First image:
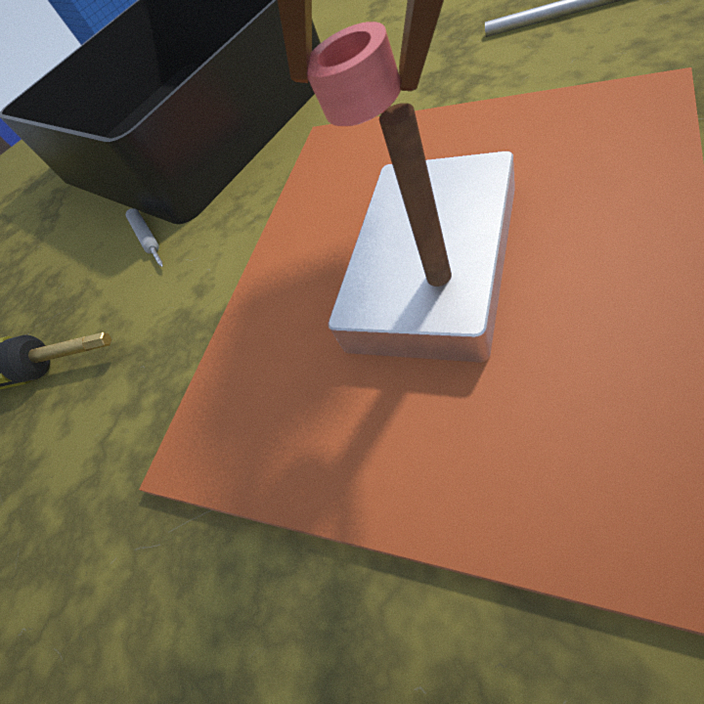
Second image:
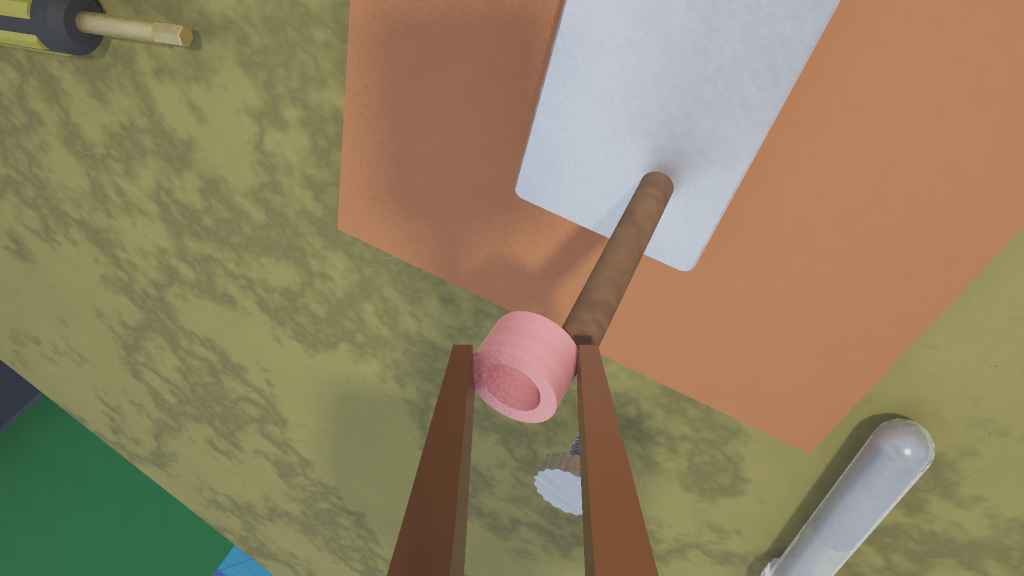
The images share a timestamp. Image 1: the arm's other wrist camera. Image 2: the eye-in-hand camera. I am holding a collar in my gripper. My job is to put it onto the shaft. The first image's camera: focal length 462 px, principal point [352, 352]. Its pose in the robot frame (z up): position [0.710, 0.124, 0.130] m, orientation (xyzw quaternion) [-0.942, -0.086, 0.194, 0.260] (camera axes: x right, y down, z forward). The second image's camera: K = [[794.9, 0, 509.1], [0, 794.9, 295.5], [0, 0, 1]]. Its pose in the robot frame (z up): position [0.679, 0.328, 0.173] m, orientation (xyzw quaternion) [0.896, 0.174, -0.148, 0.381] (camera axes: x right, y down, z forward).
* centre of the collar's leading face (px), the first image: [363, 100]
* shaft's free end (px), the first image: [396, 114]
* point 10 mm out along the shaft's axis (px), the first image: [384, 67]
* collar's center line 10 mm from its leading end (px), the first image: [345, 53]
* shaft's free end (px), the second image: [577, 342]
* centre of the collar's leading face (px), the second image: [537, 346]
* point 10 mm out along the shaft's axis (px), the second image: [558, 380]
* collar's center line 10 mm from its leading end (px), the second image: [513, 384]
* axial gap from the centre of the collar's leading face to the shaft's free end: 4.5 mm
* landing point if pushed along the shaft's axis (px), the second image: [546, 330]
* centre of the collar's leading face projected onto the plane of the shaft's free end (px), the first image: [369, 120]

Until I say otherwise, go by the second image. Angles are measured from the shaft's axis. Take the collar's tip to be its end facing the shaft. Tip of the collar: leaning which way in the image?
Right

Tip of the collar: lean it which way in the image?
Left

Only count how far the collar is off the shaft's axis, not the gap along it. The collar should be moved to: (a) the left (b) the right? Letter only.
b

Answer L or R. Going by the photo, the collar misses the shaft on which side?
L
